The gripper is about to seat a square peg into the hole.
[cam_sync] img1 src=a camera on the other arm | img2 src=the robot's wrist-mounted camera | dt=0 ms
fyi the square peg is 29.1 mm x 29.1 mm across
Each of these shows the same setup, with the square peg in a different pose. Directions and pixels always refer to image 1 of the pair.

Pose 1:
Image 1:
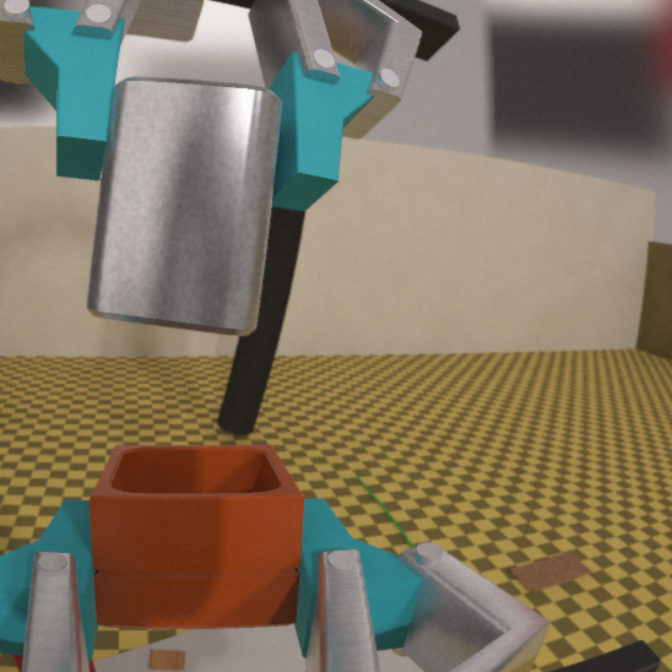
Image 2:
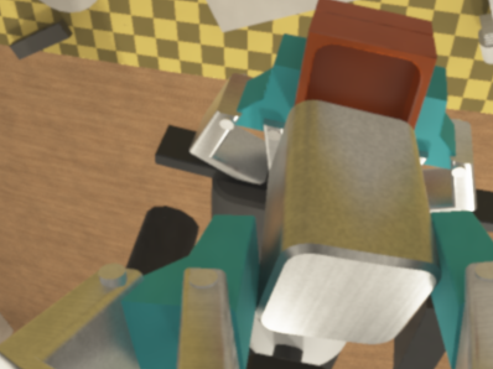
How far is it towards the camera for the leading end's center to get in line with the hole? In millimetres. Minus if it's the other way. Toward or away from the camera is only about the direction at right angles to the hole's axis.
0.9
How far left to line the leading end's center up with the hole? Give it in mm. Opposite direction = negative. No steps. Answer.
-3.5
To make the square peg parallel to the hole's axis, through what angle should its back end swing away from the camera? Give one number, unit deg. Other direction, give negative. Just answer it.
4
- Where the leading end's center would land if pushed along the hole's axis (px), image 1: (176, 465)

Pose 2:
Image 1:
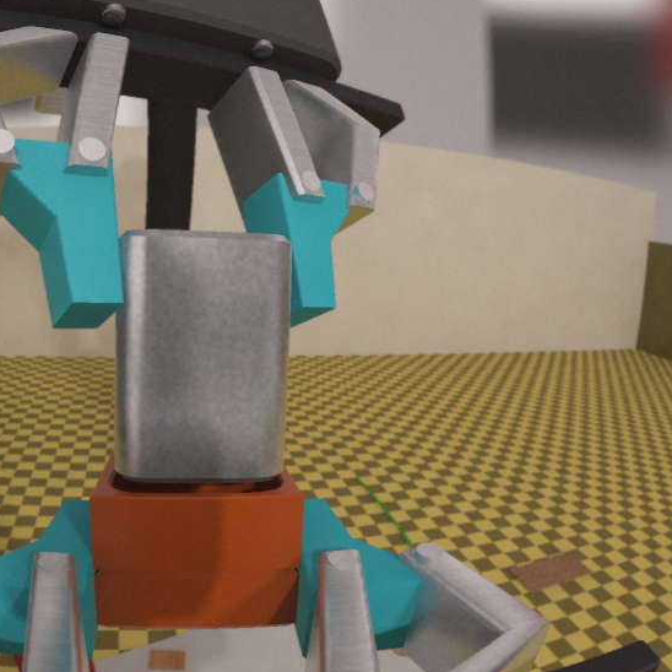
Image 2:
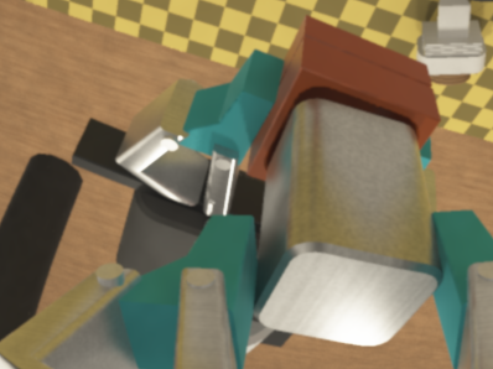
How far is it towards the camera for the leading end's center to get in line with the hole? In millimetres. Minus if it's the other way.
-0.1
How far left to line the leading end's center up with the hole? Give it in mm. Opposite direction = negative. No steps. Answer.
0.0
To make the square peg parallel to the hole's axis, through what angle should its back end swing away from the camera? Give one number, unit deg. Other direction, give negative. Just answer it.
1
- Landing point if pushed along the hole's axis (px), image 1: (195, 467)

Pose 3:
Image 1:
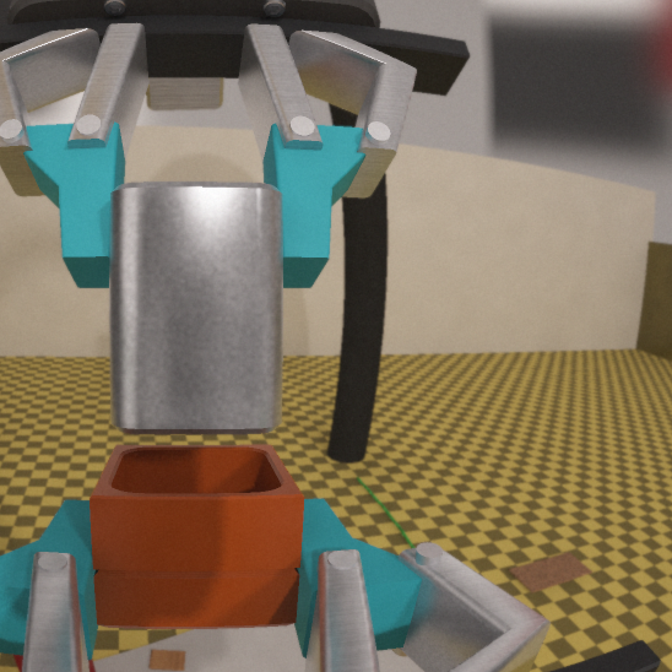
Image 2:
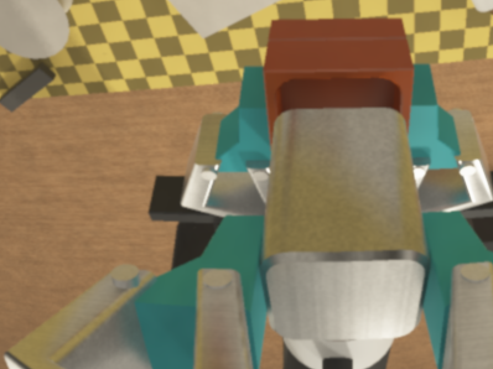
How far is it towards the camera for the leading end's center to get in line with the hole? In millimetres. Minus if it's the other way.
0.0
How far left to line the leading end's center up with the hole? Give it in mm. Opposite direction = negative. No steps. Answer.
0.0
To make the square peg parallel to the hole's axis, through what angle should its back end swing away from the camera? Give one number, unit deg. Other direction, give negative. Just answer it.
0
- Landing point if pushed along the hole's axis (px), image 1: (195, 467)

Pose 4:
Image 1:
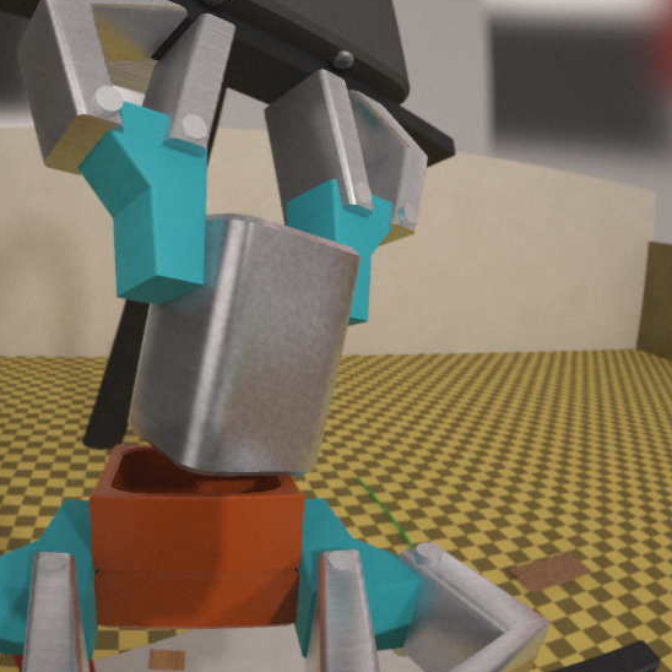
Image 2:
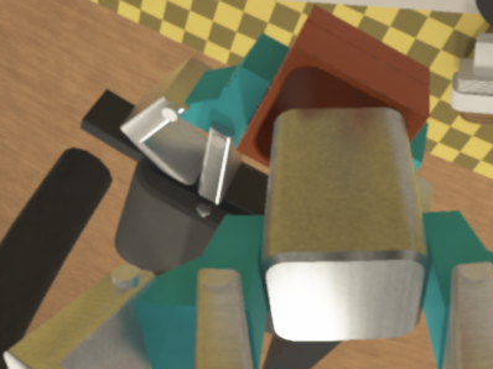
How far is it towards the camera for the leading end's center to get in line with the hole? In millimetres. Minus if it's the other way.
-0.5
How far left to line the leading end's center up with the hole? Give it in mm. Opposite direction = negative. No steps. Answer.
4.3
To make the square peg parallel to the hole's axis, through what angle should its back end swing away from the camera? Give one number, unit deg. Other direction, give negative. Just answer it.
1
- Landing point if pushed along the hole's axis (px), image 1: (218, 467)

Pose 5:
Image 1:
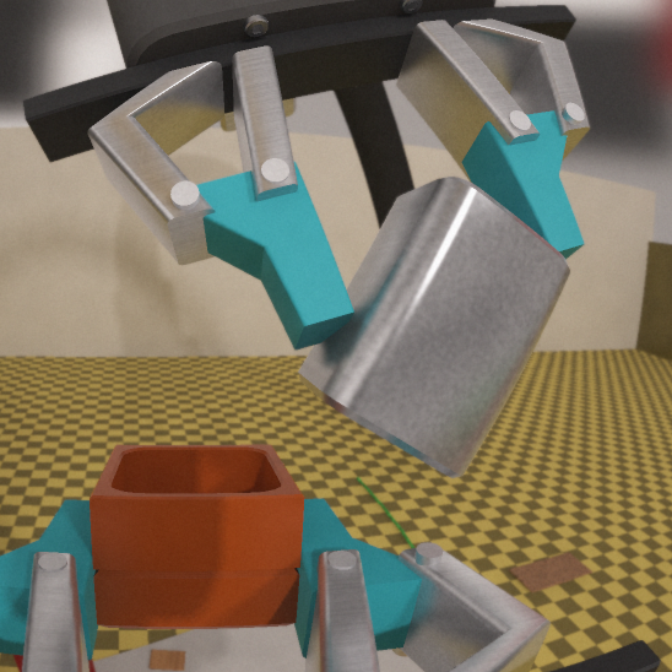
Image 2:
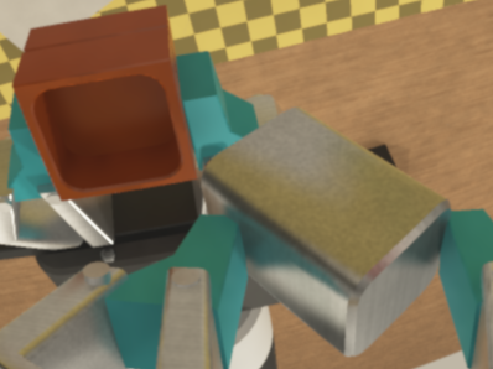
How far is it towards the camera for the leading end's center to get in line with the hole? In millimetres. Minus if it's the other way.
-5.0
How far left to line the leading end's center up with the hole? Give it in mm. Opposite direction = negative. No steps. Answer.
32.0
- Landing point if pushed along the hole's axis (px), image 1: (369, 478)
